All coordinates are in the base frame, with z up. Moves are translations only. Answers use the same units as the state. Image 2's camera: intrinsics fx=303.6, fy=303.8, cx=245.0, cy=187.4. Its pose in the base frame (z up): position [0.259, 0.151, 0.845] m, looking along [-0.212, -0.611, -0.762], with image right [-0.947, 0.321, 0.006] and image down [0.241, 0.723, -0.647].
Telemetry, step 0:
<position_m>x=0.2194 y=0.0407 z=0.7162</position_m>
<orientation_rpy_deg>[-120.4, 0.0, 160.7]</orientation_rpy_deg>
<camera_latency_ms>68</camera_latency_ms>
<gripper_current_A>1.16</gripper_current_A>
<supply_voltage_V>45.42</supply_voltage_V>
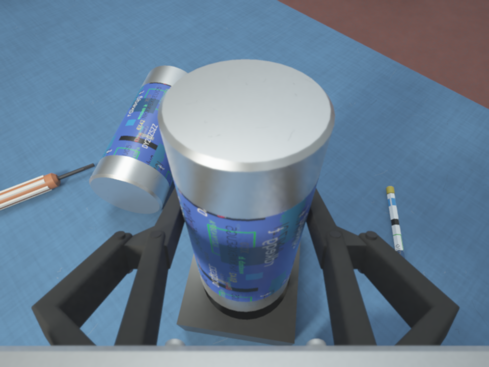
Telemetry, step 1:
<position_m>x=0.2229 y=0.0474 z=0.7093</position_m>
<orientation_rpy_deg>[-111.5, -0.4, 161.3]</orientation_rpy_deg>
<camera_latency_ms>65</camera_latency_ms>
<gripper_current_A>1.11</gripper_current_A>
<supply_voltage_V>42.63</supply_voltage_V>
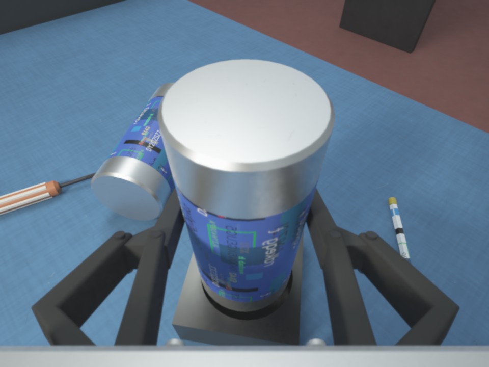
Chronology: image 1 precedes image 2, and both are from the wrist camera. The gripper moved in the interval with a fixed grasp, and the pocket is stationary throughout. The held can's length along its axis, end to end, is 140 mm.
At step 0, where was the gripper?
x=0.2194 y=0.0407 z=0.7162
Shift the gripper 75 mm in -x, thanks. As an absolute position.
x=0.1479 y=0.0474 z=0.7093
